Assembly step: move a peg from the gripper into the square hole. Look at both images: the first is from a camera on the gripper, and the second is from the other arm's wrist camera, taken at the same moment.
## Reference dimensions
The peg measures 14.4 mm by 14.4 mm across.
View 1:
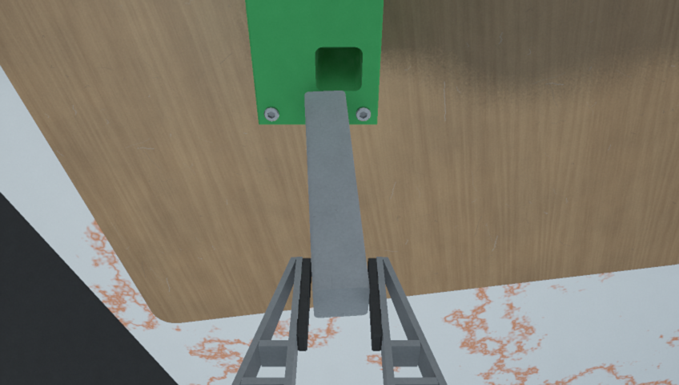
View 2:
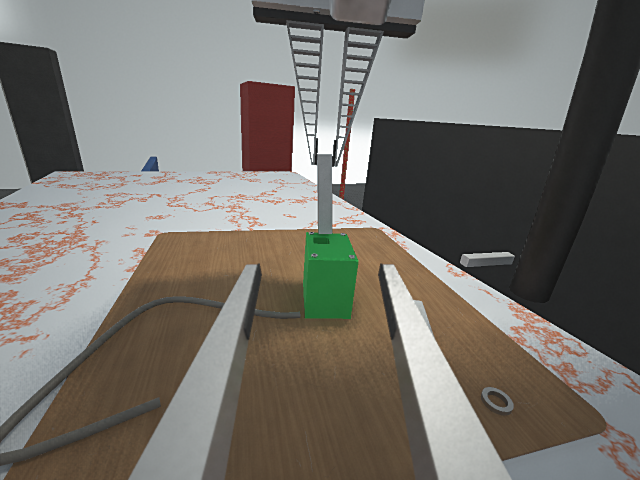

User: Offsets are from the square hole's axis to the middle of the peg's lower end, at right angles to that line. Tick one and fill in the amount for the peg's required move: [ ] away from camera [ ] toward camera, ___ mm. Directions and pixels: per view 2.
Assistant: Toward camera, 13.2 mm

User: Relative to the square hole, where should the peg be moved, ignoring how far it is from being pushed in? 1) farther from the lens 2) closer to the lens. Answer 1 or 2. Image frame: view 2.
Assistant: 2

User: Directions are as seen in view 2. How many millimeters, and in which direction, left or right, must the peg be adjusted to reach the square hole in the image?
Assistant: 3.4 mm, left

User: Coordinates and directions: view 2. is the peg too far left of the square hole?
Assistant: no

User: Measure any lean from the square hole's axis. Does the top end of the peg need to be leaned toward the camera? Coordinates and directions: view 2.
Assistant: Yes

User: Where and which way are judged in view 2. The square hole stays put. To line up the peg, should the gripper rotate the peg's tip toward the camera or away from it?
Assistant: Rotate the tip 10° away from the camera.

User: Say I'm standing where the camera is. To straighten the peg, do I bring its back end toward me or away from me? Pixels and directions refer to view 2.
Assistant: Toward

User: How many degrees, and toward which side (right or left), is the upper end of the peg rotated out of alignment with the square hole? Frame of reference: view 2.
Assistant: 5° to the left

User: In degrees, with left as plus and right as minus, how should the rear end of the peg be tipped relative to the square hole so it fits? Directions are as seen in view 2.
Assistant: -5°

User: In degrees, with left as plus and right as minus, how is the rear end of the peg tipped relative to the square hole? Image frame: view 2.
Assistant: +5°
